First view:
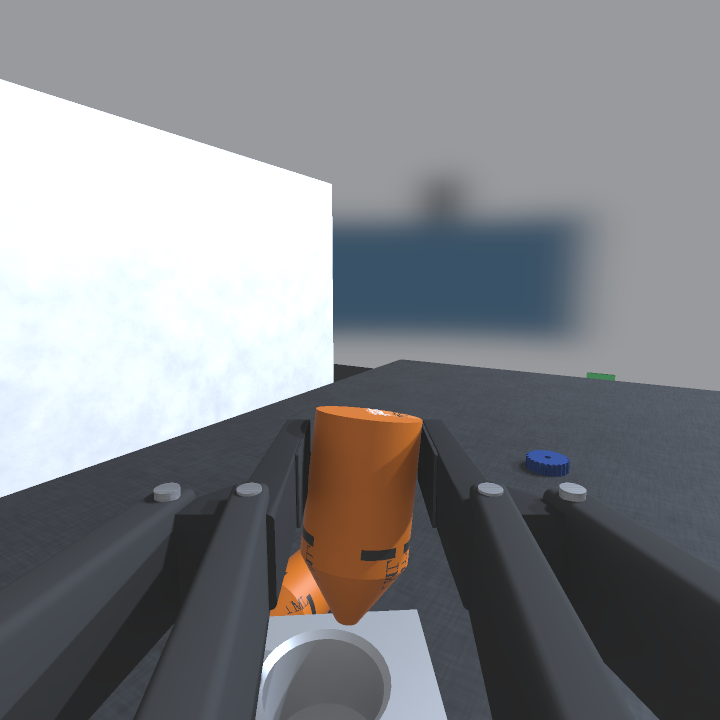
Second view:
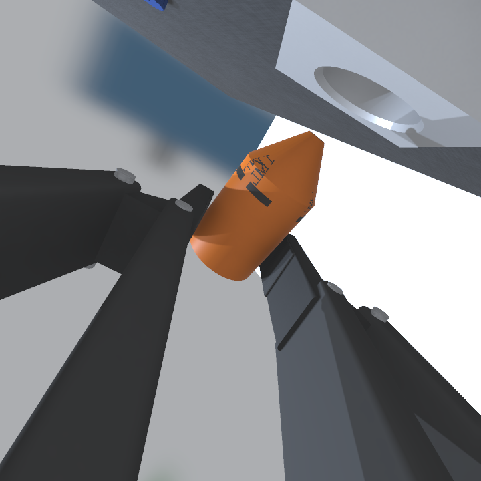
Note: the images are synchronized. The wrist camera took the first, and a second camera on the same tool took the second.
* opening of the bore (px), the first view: [323, 680]
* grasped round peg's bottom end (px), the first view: [346, 618]
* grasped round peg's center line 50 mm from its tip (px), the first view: [365, 445]
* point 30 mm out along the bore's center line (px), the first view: [322, 584]
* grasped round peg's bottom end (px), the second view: [317, 136]
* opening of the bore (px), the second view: [365, 102]
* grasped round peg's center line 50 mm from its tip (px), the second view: [233, 237]
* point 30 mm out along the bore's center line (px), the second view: [313, 183]
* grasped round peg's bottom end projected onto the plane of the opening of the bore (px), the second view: [344, 92]
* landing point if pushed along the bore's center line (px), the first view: [347, 667]
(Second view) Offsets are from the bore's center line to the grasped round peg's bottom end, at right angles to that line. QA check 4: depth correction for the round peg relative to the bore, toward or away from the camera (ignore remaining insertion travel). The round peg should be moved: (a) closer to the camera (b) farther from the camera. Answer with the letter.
a
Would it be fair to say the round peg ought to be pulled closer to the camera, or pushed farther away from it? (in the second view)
pulled
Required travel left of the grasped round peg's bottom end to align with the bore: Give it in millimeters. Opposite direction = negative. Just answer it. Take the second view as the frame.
-7.5
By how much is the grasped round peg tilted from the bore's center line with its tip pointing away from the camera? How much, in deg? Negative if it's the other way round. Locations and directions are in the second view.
-9
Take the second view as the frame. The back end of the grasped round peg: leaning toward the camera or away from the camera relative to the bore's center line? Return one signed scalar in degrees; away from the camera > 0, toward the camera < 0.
9
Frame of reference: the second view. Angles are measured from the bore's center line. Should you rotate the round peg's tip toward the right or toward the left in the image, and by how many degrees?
Toward the left, 9°
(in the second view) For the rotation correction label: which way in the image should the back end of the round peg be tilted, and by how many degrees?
Right, 9°
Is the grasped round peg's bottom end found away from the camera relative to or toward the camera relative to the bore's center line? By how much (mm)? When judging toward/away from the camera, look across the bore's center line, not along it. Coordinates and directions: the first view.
away, 4.0 mm
